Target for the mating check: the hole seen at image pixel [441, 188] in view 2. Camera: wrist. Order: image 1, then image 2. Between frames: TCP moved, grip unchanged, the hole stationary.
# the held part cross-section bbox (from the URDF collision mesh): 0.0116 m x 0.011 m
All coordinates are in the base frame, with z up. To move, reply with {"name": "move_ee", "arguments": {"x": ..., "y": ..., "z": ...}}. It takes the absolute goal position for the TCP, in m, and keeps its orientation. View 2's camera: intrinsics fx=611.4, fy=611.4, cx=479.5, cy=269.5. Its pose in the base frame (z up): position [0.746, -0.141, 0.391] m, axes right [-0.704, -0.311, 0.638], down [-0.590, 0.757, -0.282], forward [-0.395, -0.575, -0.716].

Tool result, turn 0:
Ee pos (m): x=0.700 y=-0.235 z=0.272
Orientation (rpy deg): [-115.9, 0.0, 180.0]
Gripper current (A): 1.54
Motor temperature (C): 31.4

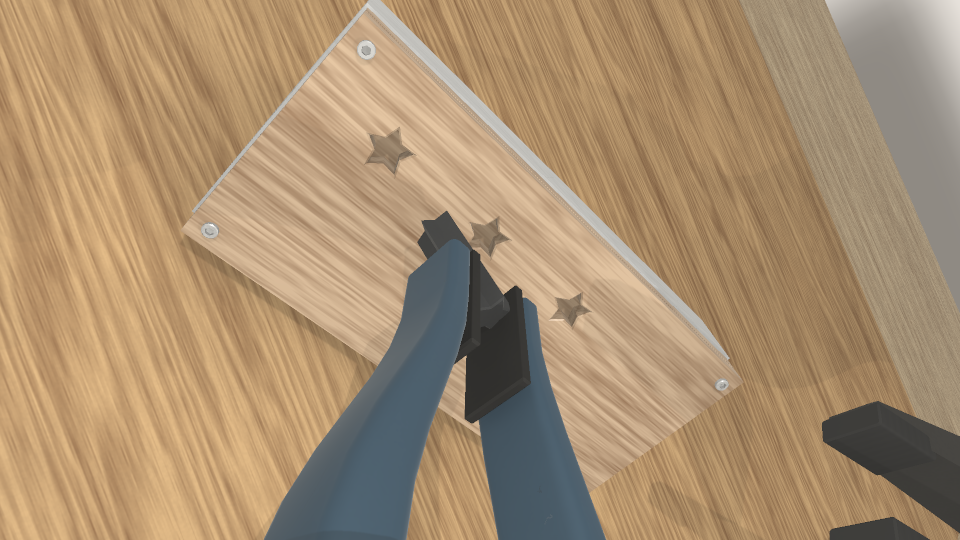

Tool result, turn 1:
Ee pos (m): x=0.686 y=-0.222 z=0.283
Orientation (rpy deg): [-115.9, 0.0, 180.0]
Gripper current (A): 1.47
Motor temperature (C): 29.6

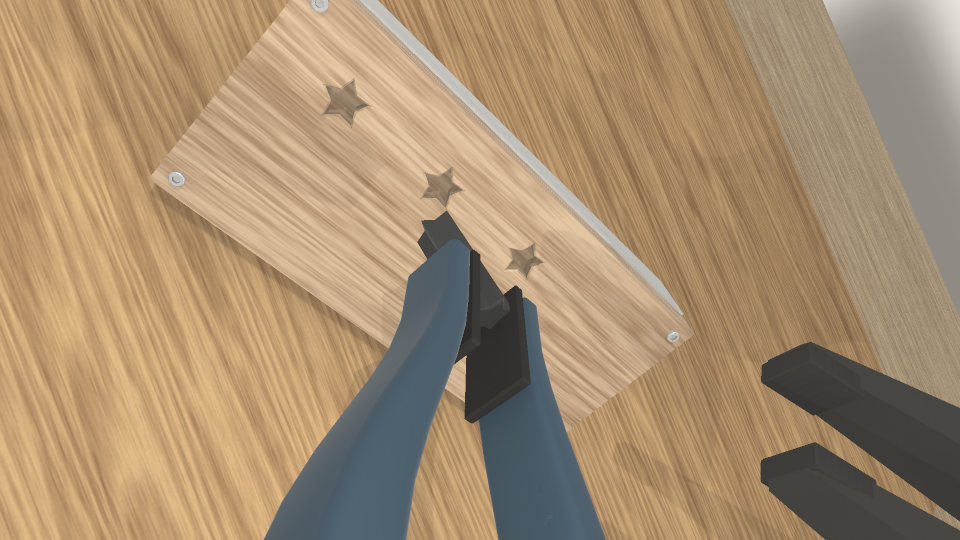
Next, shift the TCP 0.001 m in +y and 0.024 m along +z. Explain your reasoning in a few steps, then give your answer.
Now at x=0.686 y=-0.222 z=0.283
Move by x=0.000 y=0.001 z=0.024
x: 0.686 + 0.000 = 0.686
y: -0.222 + 0.001 = -0.221
z: 0.283 + 0.024 = 0.307
=> {"name": "move_ee", "arguments": {"x": 0.686, "y": -0.221, "z": 0.307}}
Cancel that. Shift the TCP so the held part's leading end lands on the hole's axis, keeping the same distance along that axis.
{"name": "move_ee", "arguments": {"x": 0.686, "y": -0.224, "z": 0.286}}
